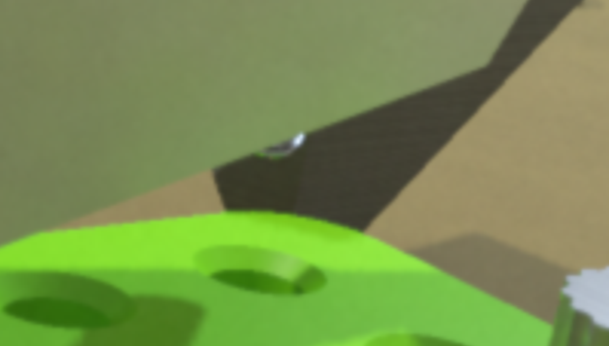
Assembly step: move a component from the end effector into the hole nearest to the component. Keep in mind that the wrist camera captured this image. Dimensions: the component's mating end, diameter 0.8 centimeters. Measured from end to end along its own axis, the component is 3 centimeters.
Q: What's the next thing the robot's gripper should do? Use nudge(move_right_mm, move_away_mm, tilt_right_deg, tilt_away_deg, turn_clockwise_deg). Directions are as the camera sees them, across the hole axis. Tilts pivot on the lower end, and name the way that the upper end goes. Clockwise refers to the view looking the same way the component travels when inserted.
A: nudge(2.9, 0.4, -15, 18, 0)
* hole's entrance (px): (260, 269)
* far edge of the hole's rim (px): (262, 253)
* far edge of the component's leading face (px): (264, 110)
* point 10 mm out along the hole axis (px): (281, 167)
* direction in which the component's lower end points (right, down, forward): [-0.49, 0.77, 0.40]
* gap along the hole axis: 13.1 mm
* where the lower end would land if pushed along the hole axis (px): (228, 265)
